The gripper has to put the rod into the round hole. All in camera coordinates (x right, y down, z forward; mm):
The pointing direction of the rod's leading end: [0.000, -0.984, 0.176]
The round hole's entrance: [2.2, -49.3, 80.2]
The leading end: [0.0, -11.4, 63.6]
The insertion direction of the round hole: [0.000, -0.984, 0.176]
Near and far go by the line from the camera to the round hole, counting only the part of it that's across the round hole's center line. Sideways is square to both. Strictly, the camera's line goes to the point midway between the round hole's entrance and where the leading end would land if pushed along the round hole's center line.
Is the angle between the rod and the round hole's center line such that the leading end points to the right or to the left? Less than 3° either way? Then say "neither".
neither
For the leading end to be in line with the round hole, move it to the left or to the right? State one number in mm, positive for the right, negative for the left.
2.0
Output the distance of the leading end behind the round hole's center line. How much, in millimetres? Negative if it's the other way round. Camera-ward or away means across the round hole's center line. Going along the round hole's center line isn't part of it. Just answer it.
-9.7
